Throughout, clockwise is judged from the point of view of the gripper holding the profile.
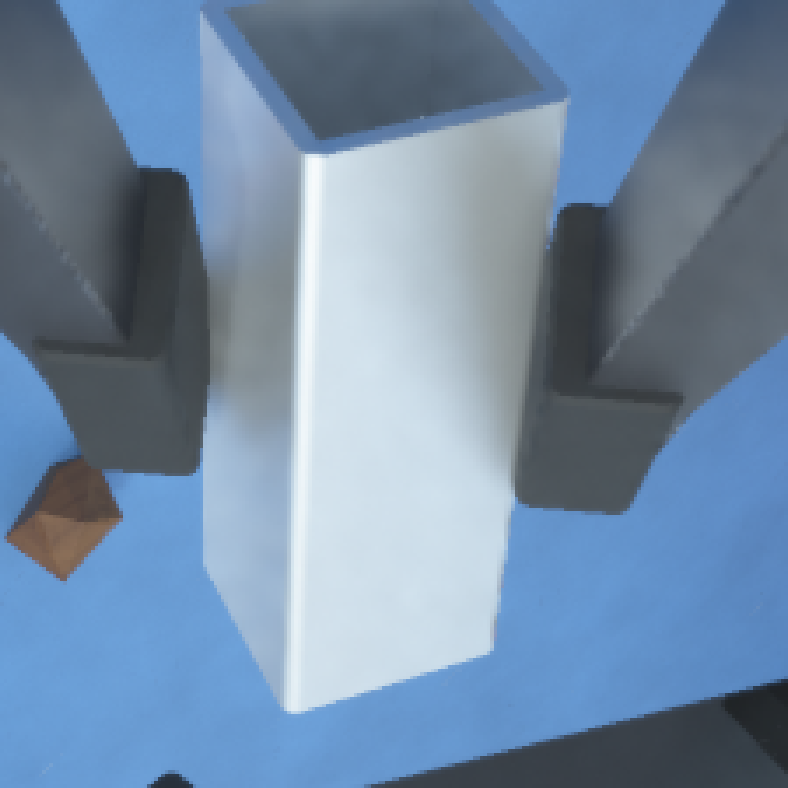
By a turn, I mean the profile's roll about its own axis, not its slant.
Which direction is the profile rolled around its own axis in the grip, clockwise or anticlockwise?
Anticlockwise
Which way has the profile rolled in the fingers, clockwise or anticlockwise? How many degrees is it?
28.6° anticlockwise
